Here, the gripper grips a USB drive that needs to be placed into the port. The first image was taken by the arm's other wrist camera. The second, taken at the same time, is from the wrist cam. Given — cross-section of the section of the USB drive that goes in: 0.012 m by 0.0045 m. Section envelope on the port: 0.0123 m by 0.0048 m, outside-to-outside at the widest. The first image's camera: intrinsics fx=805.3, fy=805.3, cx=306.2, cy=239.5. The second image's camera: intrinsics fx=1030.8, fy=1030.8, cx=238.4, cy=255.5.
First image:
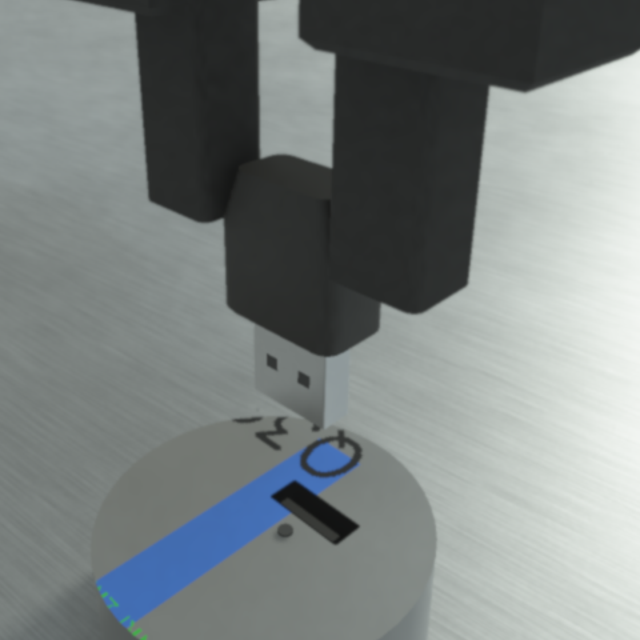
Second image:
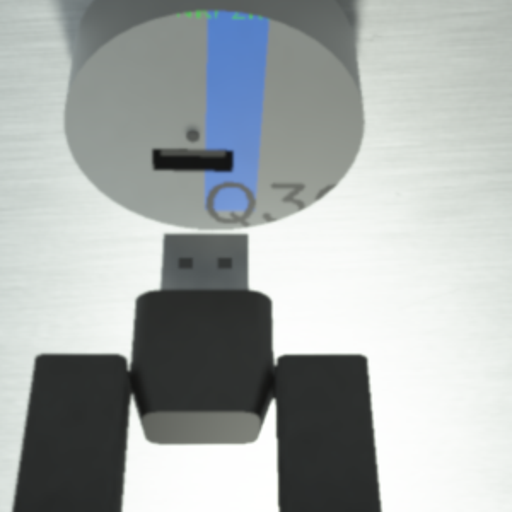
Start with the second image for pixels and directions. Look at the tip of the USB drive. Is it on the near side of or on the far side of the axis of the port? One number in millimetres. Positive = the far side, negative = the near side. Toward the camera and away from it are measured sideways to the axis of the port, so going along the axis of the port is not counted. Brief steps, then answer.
The second image: tip at [206, 241], port at [192, 160]
The first image: tip at [300, 401], port at [314, 511]
Let g be the gap along the axis, d the offset away from the second image's camera, and s the offset to the right in the second image
s ≈ 2.2 mm
In the second image it looks 11.3 mm out along the axis: 0.71 g + 0.7 d - 0.01 s = 11.3
In the first image it looks -1.9 mm across the axis (right is positive): 0.7 d - 0.71 s = -1.9
Solving: g = 16.4 mm, d = -0.5 mm
=> -0.5

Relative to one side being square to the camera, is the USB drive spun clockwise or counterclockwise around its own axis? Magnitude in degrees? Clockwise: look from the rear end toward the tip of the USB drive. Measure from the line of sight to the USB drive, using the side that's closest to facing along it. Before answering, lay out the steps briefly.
Across its tip, its midline runs from [163, 241] to [249, 241]
Square to the camera, that would run from [163, 240] to [249, 243]
So it's rolled about 2° counterclockwise
=> Counterclockwise, 2°

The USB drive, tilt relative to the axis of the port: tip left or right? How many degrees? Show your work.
Tip at [206, 241]
20 mm back along its center line: [203, 361]
If it were straight, that would be at [204, 361]
The difference has a component of 1.1 px left
At about 7.8 px/mm, that's 1.1 / 7.8 = 0.1 mm
Its rear end leans asin(0.1 / 20) = 0° that way
=> 0°

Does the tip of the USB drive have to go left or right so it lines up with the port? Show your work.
Tip at [206, 241], port at [192, 160]
Gap along the axis ≈ 16.4 mm
Pushed straight in, it lands at [207, 158]
Its miss has a component of 14.8 px right
Scale that way ≈ 6.63 px/mm
Offset = 14.8 / 6.63 = 2.2 mm
=> Left

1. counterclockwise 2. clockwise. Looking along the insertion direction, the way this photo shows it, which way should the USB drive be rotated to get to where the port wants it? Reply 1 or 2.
2
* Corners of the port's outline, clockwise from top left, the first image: [269, 496], [294, 479], [361, 526], [335, 546]
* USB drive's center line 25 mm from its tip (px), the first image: [302, 216]
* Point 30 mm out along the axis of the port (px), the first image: [317, 311]
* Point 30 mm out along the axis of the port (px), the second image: [188, 322]
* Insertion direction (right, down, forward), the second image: [-0.01, -0.77, 0.63]
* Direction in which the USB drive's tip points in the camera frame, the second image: [0.00, -0.77, 0.63]
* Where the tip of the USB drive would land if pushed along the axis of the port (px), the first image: [299, 504]
